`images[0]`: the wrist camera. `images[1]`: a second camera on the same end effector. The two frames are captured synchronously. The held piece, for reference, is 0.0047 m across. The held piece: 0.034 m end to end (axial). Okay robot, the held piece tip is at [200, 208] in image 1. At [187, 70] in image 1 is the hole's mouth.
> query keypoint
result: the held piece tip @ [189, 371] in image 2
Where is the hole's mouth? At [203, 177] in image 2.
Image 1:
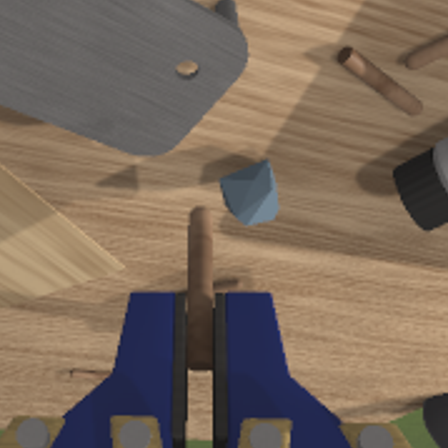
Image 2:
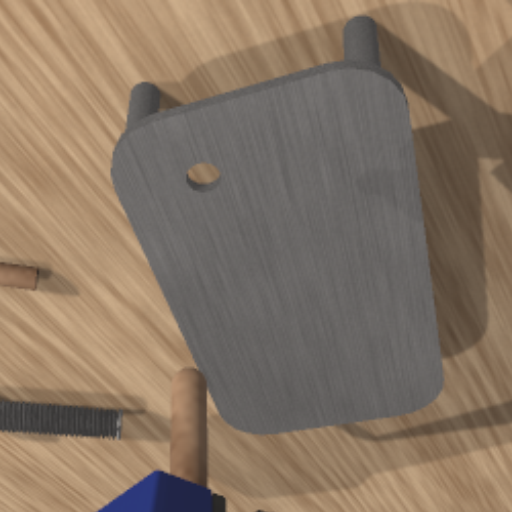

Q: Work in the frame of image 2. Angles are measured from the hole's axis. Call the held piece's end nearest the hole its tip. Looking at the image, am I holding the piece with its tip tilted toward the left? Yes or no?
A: Yes

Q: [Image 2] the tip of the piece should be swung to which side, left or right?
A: right

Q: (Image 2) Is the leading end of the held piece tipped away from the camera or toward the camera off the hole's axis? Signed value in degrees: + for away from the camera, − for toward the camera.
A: -3

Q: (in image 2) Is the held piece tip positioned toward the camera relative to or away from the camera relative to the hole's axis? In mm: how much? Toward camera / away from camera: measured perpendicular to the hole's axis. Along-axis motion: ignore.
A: 0 mm

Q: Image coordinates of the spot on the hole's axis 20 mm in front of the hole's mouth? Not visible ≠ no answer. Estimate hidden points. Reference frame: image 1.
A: [192, 135]

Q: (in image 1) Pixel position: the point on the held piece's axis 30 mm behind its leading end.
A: [199, 346]

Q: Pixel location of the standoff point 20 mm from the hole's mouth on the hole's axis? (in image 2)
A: [197, 268]

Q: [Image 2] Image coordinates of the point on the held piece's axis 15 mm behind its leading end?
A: [188, 467]

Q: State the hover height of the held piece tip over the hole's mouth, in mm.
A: 39 mm

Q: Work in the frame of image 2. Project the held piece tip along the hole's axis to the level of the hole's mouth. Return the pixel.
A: [202, 177]

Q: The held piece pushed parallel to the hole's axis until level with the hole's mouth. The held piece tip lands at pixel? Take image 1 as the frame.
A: [188, 70]

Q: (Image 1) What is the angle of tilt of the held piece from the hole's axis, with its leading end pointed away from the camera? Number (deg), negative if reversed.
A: 1
